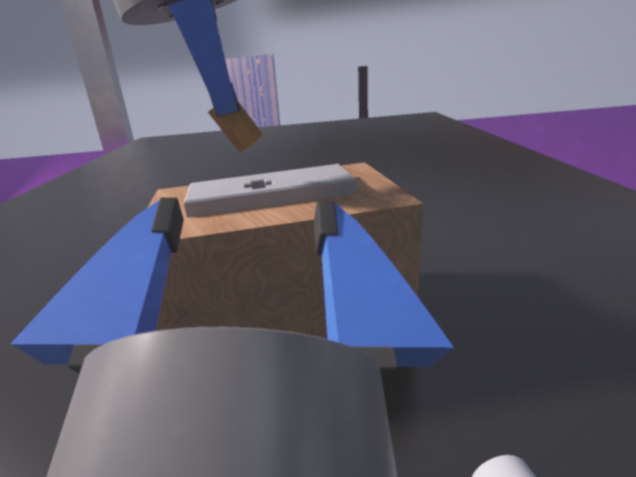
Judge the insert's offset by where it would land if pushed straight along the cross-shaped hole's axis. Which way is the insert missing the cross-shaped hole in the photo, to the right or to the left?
It's missing it to the left.

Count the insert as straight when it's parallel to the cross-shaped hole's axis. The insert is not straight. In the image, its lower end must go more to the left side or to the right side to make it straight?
left

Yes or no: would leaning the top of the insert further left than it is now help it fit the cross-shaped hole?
no

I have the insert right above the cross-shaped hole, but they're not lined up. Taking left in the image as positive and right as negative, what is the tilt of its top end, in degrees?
31°
